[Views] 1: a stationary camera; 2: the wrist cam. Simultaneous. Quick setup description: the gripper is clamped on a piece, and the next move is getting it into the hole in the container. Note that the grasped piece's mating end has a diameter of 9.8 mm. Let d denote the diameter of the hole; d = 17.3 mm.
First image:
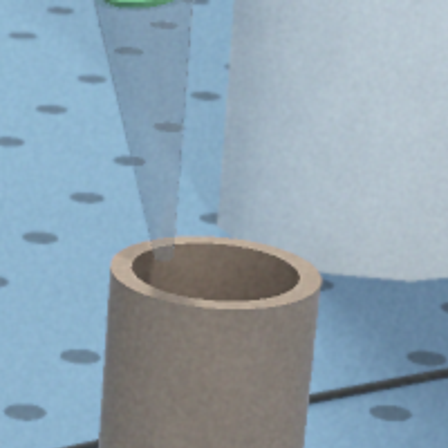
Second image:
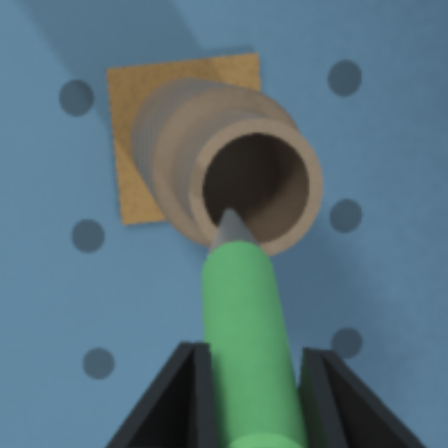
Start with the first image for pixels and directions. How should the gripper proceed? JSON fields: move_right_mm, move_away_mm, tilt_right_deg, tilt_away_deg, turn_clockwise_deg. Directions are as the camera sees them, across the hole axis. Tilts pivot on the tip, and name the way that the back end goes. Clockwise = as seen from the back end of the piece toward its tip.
{"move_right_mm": 5.4, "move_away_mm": 2.0, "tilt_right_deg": 8, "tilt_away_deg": 7, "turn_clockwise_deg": 0}
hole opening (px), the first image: [215, 271]
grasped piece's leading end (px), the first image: [163, 256]
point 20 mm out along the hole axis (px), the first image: [231, 81]
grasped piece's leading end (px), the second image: [229, 214]
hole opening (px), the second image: [256, 189]
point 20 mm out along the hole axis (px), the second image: [276, 204]
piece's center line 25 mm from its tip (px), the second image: [236, 266]
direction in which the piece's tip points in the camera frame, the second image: [0.02, -0.51, 0.86]
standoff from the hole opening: 1.8 mm
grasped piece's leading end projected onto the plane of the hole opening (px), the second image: [228, 213]
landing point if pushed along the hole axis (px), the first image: [162, 274]

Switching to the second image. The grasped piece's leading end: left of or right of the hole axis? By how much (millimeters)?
4.4 mm left

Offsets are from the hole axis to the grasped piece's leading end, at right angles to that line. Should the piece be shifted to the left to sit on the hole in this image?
No
